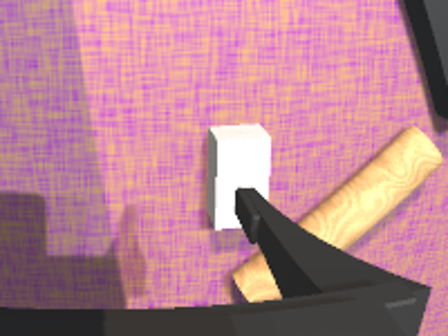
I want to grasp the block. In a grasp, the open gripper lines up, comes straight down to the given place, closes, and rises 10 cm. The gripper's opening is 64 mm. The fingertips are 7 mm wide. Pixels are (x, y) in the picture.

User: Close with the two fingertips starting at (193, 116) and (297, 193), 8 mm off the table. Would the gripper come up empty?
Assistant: No
